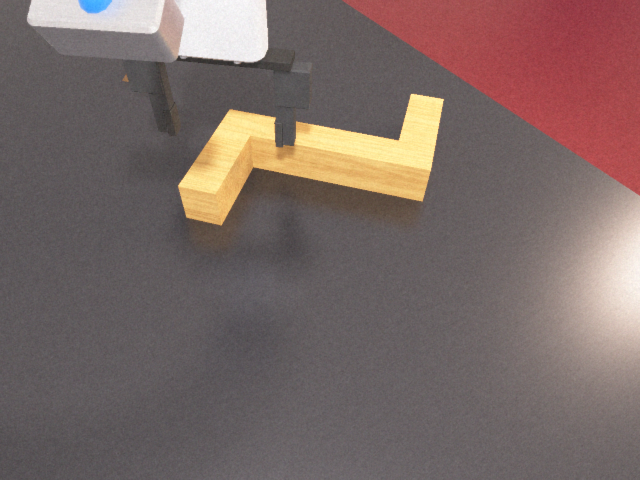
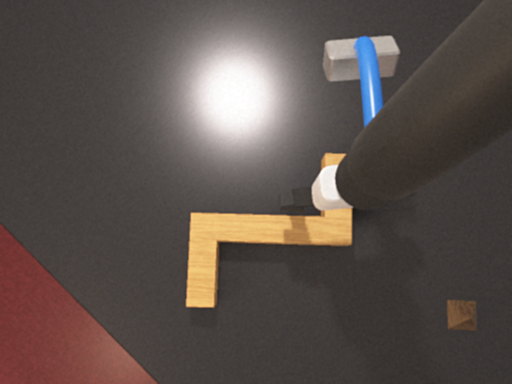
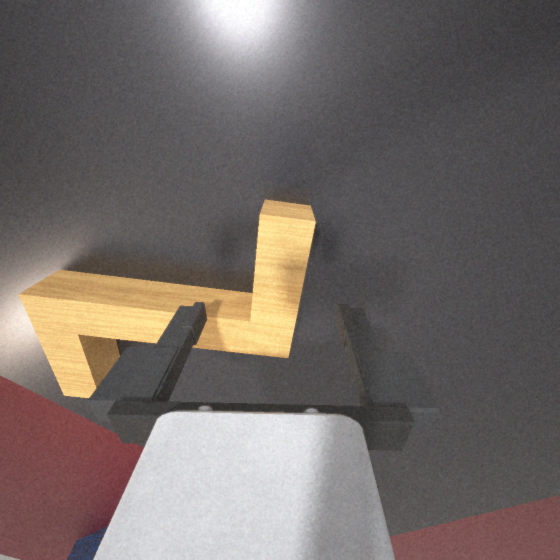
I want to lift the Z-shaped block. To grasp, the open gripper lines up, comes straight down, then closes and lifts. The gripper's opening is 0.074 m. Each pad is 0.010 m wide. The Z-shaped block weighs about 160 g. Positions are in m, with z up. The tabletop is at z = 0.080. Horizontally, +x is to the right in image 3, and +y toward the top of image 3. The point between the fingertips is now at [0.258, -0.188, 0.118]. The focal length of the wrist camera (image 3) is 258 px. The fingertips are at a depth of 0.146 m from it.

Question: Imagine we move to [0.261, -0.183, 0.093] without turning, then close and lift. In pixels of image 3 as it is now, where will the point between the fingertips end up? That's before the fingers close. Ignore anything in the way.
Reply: [278, 281]

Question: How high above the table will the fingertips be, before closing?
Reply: 0.013 m

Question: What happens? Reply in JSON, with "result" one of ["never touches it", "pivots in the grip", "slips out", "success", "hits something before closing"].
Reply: {"result": "success"}

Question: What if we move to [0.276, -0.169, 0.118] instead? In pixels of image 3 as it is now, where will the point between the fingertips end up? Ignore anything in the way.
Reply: [304, 283]

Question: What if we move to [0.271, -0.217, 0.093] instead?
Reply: [292, 323]

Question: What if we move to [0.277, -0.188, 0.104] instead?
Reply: [303, 298]

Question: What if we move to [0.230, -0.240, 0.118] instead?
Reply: [230, 374]

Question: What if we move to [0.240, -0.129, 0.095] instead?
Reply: [237, 196]

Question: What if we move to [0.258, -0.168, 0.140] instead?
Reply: [267, 304]
